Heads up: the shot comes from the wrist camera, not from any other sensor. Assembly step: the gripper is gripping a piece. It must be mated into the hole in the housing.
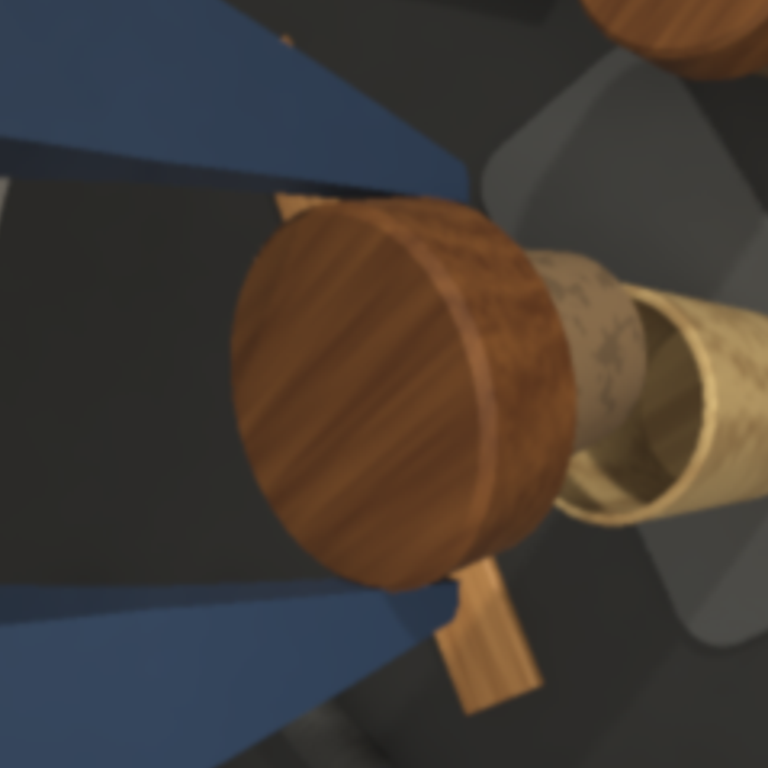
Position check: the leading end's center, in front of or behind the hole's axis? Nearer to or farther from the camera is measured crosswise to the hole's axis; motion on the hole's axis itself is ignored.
Behind

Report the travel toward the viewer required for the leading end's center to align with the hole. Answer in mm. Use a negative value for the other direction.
+2

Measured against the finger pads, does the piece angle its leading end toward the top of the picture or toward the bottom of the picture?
Up

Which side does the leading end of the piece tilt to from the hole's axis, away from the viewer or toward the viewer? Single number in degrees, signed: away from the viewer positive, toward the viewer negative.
-4

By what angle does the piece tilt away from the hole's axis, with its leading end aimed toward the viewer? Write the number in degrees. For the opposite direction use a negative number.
+4

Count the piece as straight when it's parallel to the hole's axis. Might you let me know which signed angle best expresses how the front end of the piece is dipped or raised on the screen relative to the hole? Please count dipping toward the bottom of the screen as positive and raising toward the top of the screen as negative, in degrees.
-11°

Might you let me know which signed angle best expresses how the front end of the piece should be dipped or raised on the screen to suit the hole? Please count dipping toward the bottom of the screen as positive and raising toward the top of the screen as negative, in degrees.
+11°

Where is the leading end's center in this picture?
[564, 349]

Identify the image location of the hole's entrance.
[604, 404]

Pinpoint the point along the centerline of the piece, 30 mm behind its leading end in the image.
[381, 393]

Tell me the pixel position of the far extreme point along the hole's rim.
[515, 398]

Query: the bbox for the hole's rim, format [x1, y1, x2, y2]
[516, 294, 703, 514]

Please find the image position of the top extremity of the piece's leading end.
[557, 252]

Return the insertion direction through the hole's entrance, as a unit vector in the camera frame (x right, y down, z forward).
[0.64, 0.02, 0.77]

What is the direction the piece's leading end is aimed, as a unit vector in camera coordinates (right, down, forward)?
[0.68, -0.17, 0.71]

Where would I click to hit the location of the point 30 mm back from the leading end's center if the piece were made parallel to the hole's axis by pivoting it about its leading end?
[393, 334]

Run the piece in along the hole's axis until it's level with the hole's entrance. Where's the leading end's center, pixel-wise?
[593, 351]
